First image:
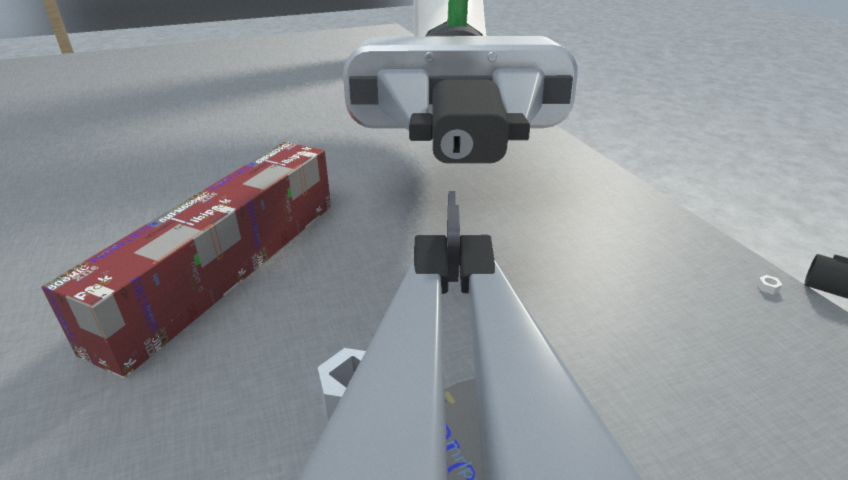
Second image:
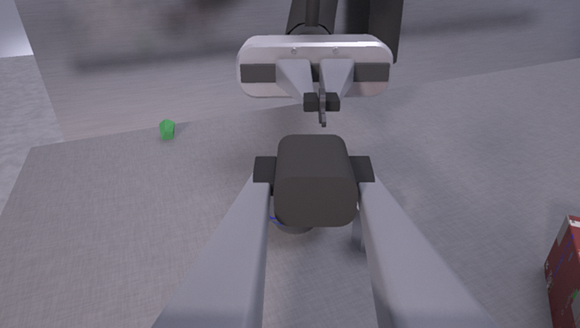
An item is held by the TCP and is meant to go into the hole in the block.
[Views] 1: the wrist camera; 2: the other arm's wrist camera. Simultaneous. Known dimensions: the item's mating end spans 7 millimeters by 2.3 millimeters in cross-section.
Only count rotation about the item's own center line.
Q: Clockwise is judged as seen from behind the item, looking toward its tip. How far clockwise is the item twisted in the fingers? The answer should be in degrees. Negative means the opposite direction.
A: 0
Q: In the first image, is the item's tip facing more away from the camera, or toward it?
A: away
